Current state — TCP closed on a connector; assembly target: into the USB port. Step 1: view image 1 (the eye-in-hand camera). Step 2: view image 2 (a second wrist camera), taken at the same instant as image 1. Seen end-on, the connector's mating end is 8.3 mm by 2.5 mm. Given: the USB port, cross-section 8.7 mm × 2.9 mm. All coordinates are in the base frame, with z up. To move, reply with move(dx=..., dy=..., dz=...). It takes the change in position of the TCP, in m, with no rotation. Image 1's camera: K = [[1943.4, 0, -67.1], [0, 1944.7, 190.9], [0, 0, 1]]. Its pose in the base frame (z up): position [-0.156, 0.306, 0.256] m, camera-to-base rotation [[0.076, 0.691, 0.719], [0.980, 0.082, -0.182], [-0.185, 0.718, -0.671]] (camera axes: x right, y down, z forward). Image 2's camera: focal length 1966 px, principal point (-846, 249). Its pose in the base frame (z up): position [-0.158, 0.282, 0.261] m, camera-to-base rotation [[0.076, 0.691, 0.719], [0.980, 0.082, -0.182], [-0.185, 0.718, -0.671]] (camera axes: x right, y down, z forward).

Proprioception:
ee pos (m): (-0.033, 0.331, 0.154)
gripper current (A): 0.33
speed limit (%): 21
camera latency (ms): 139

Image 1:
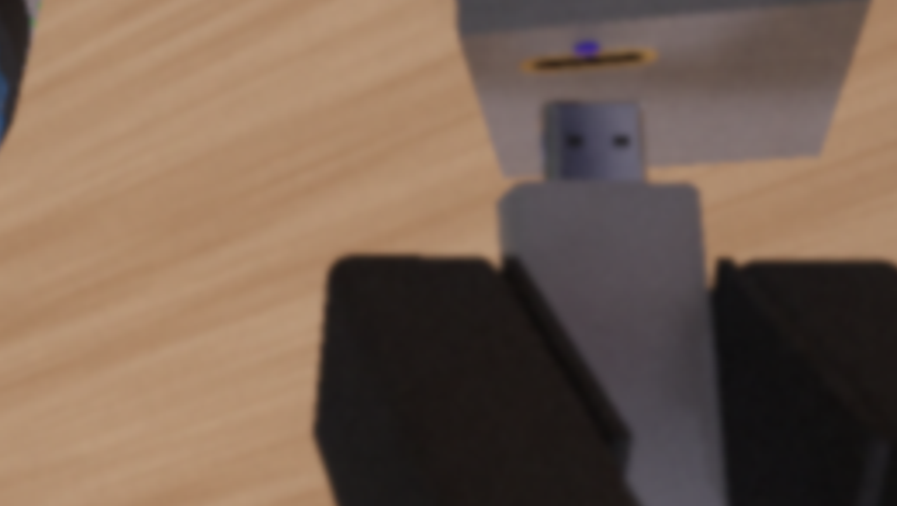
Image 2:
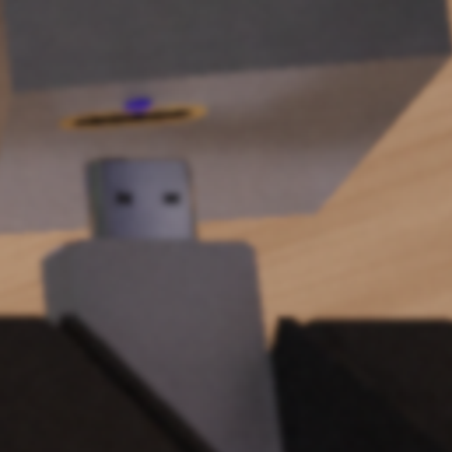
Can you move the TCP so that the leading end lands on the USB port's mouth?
move(dx=-0.002, dy=0.000, dz=-0.003)
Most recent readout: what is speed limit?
21%
